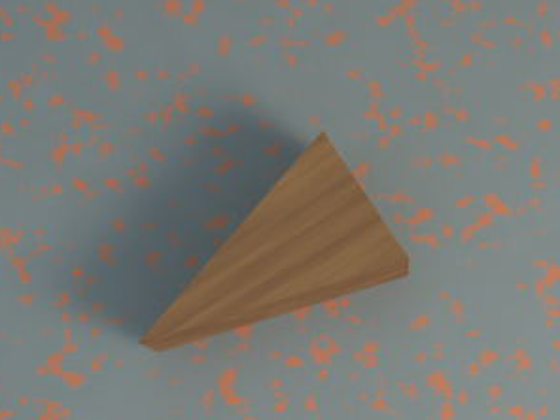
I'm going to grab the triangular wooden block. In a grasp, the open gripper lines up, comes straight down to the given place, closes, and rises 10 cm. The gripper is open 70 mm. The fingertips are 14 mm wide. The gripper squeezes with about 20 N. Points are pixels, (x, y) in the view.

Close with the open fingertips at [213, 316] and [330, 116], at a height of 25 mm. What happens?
A finger hits the triangular wooden block on the way in.
